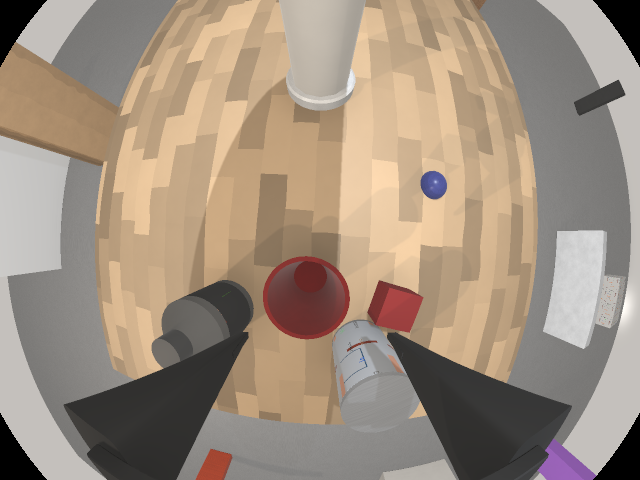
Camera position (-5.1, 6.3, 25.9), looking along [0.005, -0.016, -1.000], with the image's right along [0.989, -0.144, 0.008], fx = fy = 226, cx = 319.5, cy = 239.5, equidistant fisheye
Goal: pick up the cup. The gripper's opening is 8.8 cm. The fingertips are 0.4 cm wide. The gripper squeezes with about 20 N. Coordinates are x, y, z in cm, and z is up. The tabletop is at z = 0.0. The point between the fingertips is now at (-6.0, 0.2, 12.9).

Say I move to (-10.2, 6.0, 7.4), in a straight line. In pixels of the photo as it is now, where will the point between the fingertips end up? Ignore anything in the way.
(258, 249)

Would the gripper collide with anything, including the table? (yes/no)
yes

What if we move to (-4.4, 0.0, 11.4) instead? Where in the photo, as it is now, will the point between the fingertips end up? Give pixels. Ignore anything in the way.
(341, 327)

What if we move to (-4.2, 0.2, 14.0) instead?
(349, 341)

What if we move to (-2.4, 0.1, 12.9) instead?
(375, 328)

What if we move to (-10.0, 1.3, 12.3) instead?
(254, 323)

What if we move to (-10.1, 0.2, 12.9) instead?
(254, 343)

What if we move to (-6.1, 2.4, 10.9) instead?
(311, 296)

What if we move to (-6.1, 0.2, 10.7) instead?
(316, 324)

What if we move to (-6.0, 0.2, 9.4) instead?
(317, 318)
